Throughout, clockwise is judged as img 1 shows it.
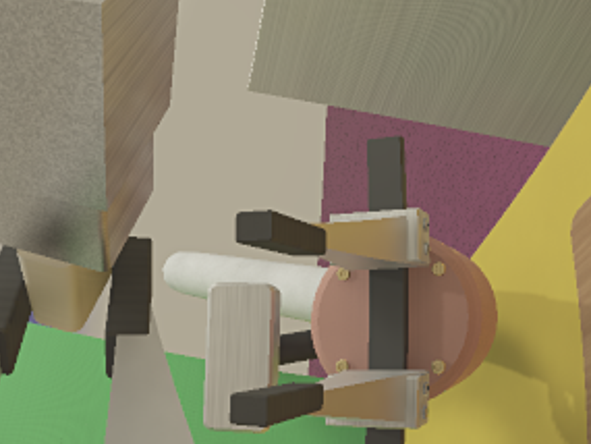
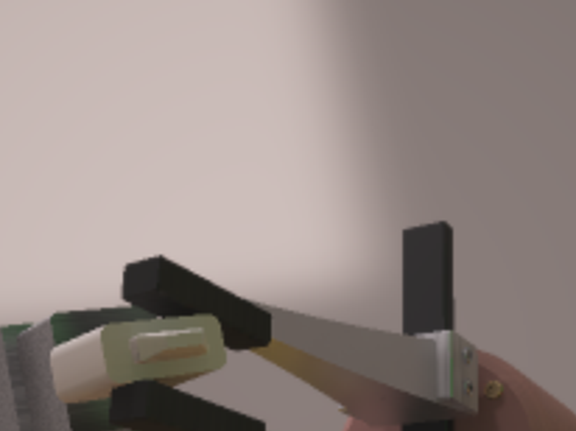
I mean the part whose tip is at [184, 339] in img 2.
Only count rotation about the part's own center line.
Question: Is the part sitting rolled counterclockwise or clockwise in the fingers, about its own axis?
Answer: clockwise

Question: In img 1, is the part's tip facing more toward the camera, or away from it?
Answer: away

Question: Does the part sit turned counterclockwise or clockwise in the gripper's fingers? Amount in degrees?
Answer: clockwise, 19°
